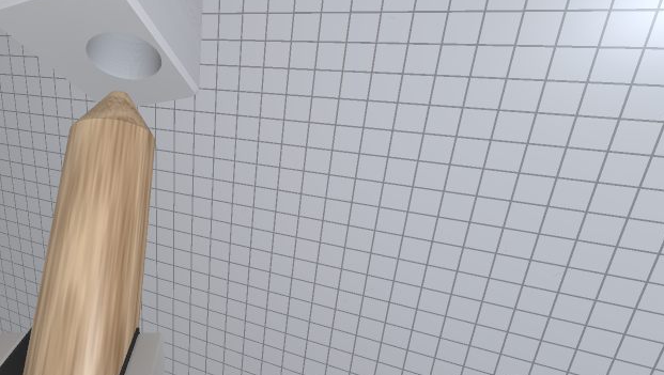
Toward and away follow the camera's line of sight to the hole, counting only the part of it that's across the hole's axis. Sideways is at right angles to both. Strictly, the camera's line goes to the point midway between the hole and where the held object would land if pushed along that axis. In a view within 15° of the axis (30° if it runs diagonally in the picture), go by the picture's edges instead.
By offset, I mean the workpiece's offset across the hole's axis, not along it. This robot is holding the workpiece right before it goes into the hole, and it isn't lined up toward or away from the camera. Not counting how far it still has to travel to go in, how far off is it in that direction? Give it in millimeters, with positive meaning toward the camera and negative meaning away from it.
+2.7 mm

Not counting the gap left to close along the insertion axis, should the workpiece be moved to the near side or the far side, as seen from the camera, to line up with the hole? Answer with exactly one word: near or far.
far

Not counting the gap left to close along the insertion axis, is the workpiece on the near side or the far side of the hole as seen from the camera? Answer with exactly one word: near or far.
near
